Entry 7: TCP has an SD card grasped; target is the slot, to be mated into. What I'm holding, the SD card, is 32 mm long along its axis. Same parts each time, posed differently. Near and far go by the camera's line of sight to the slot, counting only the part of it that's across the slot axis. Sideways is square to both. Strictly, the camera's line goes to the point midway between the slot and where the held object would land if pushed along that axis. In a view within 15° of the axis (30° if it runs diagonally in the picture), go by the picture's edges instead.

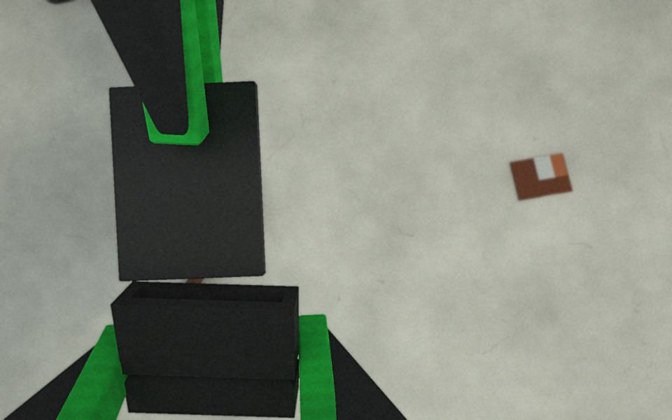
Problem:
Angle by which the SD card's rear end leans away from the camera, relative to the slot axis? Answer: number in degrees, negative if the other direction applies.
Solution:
18
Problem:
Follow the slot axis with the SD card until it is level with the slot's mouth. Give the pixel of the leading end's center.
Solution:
[194, 294]
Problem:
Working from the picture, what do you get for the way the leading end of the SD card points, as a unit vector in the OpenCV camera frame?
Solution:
[0.04, 1.00, 0.02]
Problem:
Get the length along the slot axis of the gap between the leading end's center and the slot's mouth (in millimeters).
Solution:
3 mm

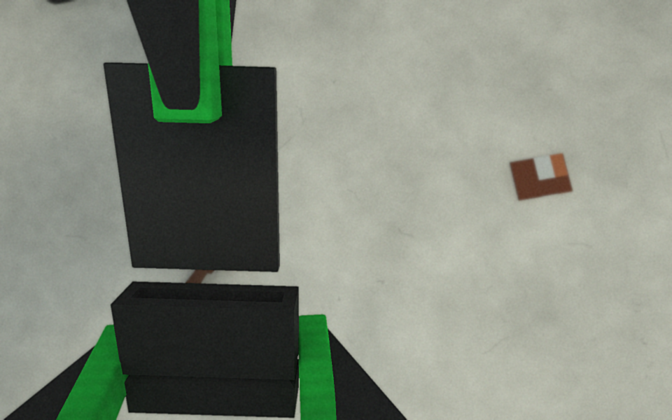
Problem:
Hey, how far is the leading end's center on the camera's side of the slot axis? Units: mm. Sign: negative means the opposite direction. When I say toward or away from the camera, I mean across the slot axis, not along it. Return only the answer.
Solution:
0
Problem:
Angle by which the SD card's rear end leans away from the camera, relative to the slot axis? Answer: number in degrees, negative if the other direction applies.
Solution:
0
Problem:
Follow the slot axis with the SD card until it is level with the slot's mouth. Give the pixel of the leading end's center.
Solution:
[209, 294]
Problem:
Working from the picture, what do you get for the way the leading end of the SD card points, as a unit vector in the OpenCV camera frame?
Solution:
[-0.03, 0.95, 0.33]
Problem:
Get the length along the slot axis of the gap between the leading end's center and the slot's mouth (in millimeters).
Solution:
5 mm

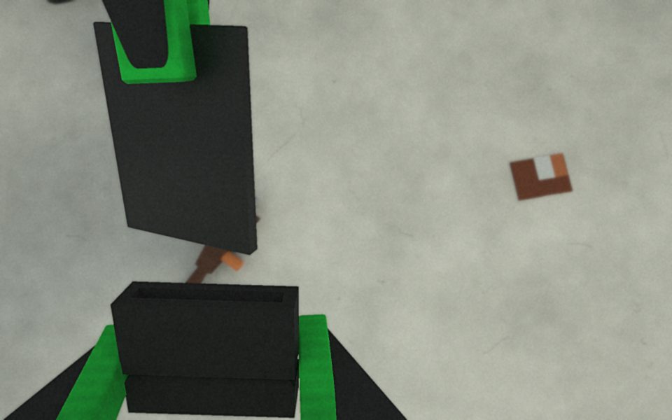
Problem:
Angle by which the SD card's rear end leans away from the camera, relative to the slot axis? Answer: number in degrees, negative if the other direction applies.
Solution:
-3
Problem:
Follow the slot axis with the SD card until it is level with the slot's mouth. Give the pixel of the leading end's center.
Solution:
[194, 294]
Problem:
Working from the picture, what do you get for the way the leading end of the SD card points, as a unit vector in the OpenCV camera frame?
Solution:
[-0.03, 0.93, 0.38]
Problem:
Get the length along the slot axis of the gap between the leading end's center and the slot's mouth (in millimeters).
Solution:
10 mm

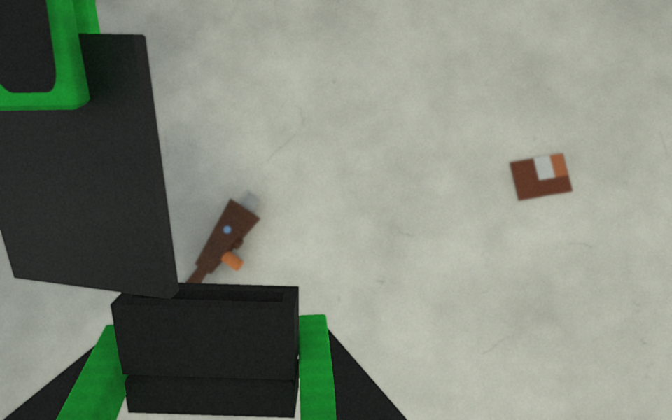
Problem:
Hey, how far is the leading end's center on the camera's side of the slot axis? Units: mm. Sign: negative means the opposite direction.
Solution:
6
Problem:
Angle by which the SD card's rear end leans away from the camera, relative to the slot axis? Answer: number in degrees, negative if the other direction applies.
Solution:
-2
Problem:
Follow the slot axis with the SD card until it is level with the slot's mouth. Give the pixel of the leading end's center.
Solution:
[104, 335]
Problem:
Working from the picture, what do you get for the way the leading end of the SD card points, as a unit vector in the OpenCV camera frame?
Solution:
[-0.02, 0.93, 0.36]
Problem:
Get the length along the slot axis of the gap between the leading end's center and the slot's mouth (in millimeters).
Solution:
8 mm

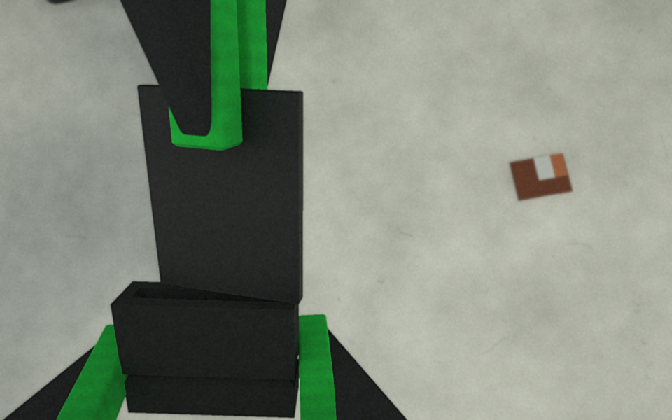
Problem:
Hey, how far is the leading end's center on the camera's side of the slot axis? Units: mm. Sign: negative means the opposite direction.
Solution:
4
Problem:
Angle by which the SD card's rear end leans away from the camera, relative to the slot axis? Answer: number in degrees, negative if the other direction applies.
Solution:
0
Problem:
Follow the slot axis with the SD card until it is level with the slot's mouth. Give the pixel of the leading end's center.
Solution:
[231, 303]
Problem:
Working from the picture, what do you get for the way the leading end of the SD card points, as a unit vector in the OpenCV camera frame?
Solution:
[-0.03, 0.95, 0.33]
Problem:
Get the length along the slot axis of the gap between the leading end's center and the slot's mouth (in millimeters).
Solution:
2 mm

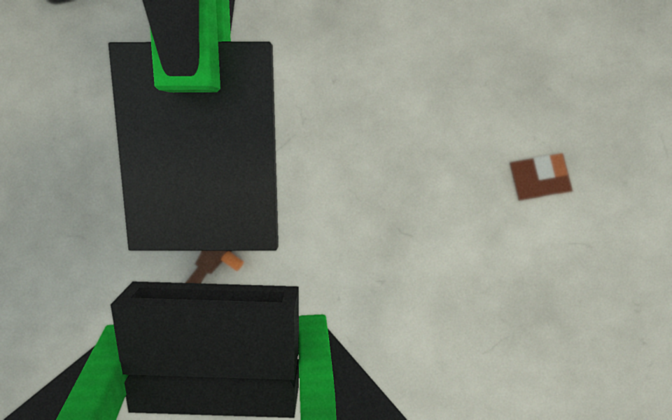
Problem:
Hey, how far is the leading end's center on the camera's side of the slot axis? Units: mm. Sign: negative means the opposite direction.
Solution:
0
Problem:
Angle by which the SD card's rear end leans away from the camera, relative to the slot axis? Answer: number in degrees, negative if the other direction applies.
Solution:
8
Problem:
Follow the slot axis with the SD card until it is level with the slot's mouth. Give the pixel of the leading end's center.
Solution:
[208, 295]
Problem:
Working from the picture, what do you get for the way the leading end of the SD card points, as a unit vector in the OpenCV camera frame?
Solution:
[0.00, 0.98, 0.19]
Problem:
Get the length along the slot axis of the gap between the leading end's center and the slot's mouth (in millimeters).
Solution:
8 mm

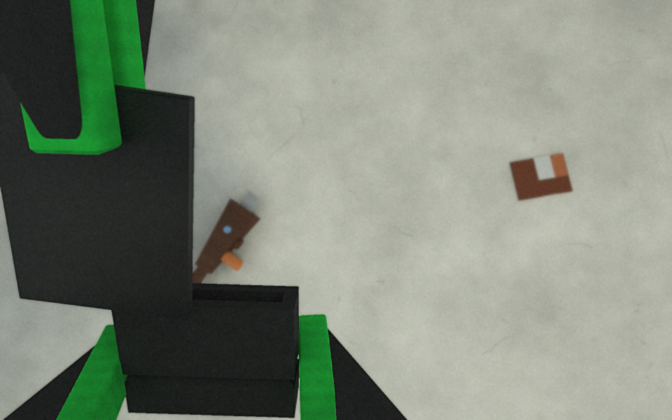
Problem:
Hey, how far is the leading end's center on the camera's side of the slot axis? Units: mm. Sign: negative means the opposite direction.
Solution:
4
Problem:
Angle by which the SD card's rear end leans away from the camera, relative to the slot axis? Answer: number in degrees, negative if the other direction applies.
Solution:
-6
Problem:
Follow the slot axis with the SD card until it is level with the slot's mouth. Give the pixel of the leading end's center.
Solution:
[111, 325]
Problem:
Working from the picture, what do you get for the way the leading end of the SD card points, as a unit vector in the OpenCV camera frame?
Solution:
[-0.14, 0.91, 0.39]
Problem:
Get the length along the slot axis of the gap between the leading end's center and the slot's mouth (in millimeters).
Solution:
3 mm
